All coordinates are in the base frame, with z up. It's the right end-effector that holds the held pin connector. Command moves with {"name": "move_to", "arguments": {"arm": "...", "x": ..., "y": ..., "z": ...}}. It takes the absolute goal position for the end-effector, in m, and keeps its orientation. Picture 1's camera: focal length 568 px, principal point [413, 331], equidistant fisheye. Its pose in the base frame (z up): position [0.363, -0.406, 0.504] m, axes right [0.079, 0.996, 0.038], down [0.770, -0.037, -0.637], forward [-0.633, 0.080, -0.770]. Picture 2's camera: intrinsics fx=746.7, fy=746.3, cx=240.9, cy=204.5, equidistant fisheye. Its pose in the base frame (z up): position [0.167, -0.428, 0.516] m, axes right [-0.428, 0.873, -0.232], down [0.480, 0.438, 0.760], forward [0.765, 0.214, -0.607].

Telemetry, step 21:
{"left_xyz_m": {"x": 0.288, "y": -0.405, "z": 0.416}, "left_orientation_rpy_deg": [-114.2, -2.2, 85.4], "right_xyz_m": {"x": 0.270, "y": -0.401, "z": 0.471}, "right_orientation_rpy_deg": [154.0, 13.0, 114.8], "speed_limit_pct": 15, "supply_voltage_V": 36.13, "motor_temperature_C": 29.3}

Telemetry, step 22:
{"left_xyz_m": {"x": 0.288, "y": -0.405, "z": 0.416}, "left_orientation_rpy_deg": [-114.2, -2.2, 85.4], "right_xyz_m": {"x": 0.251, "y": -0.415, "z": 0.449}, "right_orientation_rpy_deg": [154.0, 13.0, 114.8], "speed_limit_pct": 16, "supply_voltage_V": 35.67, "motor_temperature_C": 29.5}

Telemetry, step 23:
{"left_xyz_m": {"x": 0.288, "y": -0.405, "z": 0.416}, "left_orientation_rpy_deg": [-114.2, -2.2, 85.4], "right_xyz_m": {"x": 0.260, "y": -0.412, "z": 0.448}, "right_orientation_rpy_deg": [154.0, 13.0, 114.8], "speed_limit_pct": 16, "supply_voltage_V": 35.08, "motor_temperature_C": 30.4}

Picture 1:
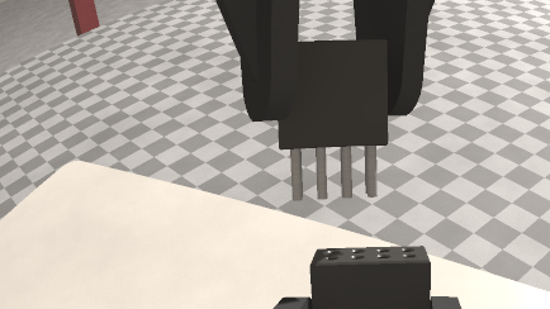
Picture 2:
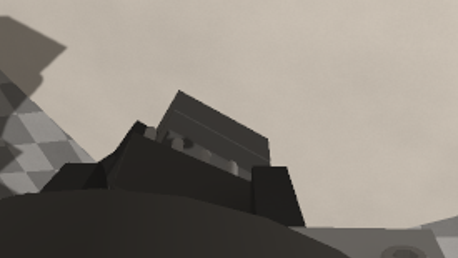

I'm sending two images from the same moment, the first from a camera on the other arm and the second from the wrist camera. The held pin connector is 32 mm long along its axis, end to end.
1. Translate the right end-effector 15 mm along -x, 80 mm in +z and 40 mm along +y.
{"name": "move_to", "arguments": {"arm": "right", "x": 0.245, "y": -0.372, "z": 0.528}}
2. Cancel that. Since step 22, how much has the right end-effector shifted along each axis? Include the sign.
{"x": 0.009, "y": 0.003, "z": -0.001}
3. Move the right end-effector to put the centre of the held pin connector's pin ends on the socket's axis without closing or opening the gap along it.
{"name": "move_to", "arguments": {"arm": "right", "x": 0.266, "y": -0.405, "z": 0.451}}
